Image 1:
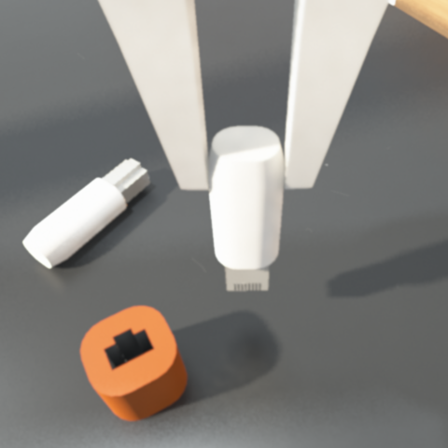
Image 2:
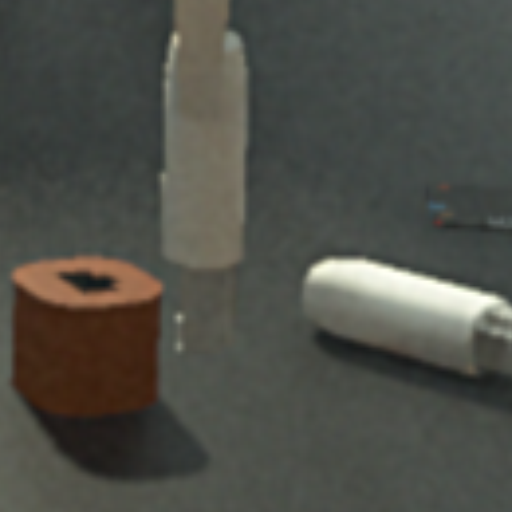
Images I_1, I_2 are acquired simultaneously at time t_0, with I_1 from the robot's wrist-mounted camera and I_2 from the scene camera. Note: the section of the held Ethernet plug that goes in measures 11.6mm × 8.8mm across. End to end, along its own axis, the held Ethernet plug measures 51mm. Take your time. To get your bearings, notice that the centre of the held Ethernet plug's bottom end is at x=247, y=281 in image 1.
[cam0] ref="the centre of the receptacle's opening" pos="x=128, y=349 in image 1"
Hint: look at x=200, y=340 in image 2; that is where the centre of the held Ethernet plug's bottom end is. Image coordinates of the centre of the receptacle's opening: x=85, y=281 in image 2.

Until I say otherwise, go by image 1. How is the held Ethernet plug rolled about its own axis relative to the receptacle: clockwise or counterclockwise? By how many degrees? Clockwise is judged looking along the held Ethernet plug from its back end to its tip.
29.1 degrees clockwise
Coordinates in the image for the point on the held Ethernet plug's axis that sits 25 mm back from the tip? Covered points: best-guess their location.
x=246, y=225
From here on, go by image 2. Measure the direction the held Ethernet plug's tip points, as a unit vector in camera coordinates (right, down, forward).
[0.00, 0.98, 0.18]
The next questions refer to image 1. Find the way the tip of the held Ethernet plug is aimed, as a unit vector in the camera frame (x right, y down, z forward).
[0.01, 0.61, 0.79]
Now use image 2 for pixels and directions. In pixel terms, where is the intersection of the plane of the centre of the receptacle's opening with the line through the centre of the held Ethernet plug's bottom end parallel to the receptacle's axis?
x=199, y=351
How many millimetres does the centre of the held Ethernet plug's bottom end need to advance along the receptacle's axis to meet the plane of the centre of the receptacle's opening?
1.8 mm
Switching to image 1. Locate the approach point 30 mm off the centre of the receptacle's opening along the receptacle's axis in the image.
x=94, y=288
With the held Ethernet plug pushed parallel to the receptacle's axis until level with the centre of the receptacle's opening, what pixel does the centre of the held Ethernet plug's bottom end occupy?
x=247, y=284
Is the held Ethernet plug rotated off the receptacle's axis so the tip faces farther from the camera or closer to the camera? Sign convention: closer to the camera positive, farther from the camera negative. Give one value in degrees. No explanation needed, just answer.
-1.5
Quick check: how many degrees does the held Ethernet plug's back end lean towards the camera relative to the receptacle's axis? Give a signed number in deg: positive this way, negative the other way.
1.5
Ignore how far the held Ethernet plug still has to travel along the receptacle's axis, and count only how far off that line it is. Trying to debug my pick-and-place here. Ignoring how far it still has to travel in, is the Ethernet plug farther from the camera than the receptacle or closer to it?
Farther
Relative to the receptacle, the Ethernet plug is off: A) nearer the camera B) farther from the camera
B
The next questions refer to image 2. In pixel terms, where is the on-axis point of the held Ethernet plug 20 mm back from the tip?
x=203, y=224
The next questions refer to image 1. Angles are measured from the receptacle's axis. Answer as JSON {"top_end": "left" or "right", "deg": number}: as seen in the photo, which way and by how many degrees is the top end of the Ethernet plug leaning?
{"top_end": "right", "deg": 2.1}
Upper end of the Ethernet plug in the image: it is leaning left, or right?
right
